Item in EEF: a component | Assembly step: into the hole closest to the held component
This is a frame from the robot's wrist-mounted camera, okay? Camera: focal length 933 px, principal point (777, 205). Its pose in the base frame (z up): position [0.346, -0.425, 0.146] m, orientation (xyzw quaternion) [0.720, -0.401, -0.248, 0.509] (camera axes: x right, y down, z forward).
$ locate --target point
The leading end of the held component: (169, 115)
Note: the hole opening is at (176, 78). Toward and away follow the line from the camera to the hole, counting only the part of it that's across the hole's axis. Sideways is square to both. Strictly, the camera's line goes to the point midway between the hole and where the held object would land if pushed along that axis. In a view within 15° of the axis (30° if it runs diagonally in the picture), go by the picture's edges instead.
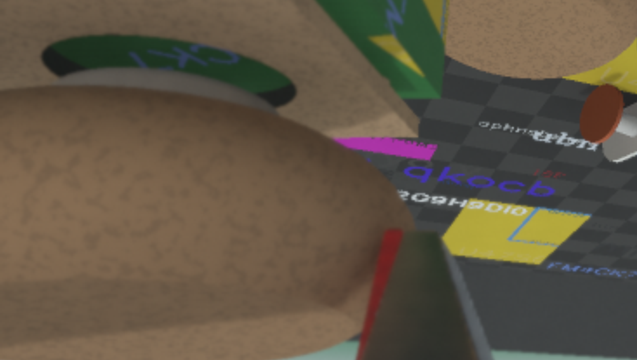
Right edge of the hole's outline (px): (296, 95)
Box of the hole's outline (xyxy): [41, 34, 297, 113]
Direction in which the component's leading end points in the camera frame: [-0.11, -0.94, 0.33]
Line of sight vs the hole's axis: 71 deg
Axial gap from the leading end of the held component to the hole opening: 4.9 mm
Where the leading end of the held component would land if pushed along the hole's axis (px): (173, 78)
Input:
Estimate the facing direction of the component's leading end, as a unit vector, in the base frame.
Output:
[-0.01, 0.07, -1.00]
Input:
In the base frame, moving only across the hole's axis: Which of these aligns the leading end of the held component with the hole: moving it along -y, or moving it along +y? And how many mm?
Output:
0.3 mm -y
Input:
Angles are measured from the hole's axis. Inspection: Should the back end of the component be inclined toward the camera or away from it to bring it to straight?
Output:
The back end should be inclined 7° away from the camera.
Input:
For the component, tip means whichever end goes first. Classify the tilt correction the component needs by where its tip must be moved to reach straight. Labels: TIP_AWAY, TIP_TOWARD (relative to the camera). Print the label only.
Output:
TIP_TOWARD
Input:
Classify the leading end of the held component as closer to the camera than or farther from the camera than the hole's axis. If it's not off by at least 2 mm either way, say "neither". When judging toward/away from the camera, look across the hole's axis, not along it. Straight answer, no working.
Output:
neither
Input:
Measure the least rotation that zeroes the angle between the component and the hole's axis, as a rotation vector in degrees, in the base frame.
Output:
[0, -7, 0]
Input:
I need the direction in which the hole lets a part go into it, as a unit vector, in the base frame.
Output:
[0.11, 0.06, -0.99]
